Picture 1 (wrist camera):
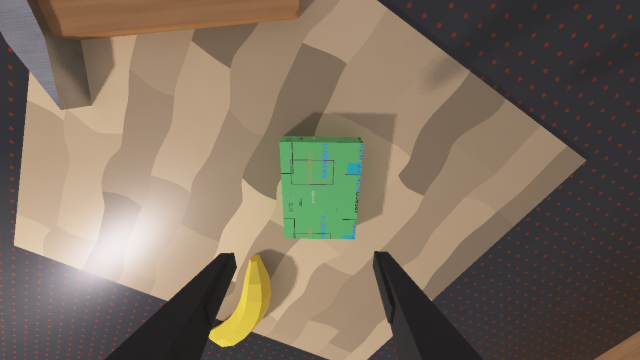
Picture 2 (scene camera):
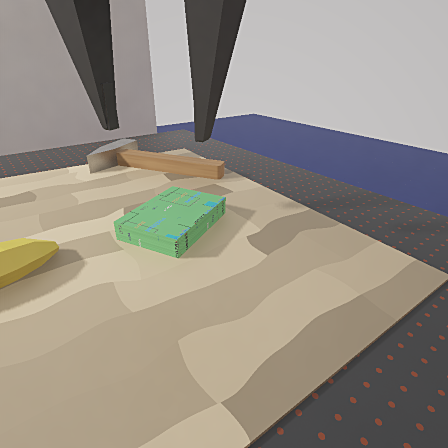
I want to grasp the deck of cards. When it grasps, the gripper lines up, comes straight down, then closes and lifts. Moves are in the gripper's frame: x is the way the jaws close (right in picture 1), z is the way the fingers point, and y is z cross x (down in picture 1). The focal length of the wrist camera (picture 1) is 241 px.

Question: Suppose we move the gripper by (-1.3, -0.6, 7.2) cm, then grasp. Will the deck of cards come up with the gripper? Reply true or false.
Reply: false

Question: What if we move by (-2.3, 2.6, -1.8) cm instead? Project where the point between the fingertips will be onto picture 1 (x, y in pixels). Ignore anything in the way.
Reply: (263, 319)

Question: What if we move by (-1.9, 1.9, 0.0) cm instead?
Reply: (274, 283)
